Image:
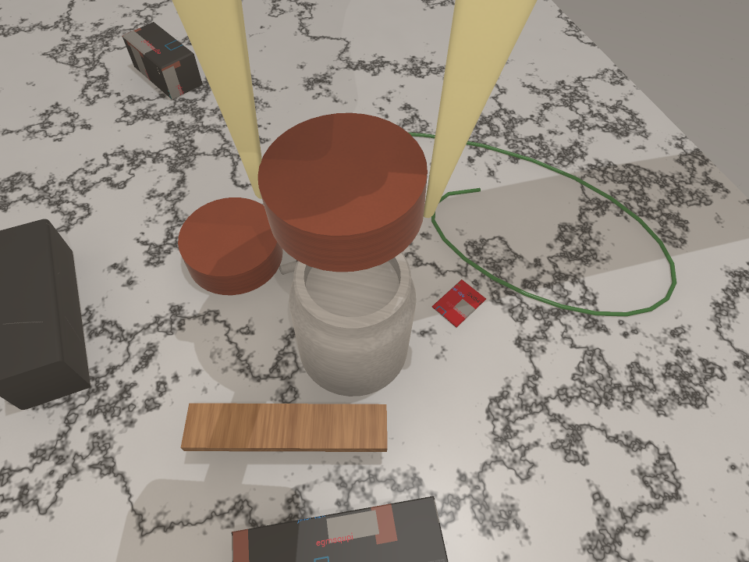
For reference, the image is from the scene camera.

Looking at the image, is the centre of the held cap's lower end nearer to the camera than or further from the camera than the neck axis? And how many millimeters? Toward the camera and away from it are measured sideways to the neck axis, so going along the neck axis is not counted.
0.2 mm nearer

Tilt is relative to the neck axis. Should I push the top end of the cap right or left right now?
Right

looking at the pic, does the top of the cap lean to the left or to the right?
left

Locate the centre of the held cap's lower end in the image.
(346, 208)

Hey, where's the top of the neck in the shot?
(352, 274)

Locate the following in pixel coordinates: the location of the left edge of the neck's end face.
(295, 275)

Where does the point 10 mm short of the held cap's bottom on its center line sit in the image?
(344, 189)

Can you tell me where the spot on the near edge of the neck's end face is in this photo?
(353, 324)

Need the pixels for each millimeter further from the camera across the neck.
2.0

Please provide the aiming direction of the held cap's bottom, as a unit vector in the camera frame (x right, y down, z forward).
[0.03, 0.56, 0.83]

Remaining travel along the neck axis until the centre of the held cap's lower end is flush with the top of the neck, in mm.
43.5 mm

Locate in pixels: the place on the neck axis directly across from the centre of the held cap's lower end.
(351, 207)

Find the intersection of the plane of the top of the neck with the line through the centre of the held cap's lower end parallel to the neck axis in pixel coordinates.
(348, 275)

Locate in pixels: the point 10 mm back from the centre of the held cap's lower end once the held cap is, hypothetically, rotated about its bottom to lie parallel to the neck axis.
(345, 189)
